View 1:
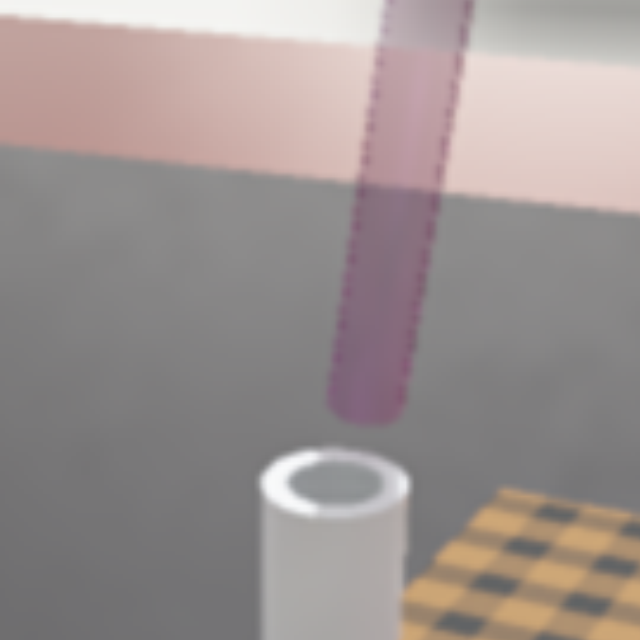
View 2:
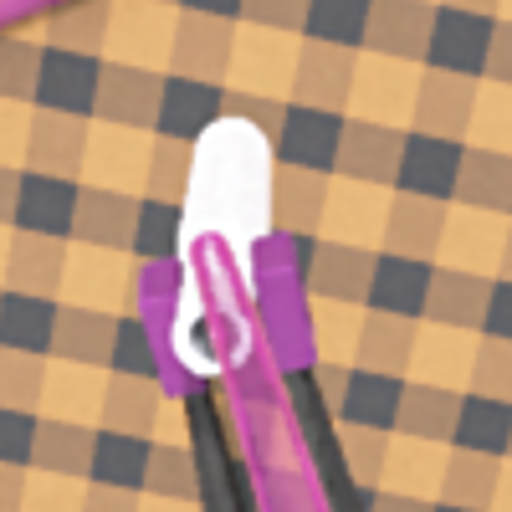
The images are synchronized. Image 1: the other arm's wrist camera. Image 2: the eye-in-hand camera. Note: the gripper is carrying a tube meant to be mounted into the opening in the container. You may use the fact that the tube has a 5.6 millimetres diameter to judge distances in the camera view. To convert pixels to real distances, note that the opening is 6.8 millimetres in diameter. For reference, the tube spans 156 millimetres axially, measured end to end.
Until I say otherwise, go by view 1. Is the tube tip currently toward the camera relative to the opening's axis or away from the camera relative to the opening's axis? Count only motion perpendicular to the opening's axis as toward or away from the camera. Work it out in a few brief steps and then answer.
View 1: tip at [364, 408], opening at [335, 482]
View 2: tip at [210, 252], opening at [213, 337]
Let g be the gap along the axis, d the offset away from view 1's camera, and s the offset to the right in view 1
s ≈ 1.9 mm
In view 1 it looks 5.4 mm out along the axis: 0.89 g + 0.46 d = 5.4
In view 2 it looks -10.3 mm out along the axis: 0.28 g - 0.91 d - 0.29 s = -10.3
Solving: g = 0.5 mm, d = 10.9 mm
Answer: away

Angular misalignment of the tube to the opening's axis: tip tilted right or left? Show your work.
Tip at [364, 408]
20 mm back along its center line: [408, 130]
If it were straight, that would be at [374, 125]
The difference has a component of 33.8 px right
At about 15.4 px/mm, that's 33.8 / 15.4 = 2.2 mm
Its tail end leans asin(2.2 / 20) = 6° that way, so its tip points left
Answer: left

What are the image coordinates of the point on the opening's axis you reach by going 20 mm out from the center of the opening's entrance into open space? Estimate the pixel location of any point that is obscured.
[343, 186]

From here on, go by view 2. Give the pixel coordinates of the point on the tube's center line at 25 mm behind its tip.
[228, 307]

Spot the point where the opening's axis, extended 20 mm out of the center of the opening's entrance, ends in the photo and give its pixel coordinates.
[208, 385]

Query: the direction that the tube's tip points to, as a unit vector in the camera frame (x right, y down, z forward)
[-0.12, -0.44, 0.89]

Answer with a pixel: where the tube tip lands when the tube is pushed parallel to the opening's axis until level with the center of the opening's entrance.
[210, 251]

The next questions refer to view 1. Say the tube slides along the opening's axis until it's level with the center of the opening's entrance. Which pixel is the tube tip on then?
[364, 413]
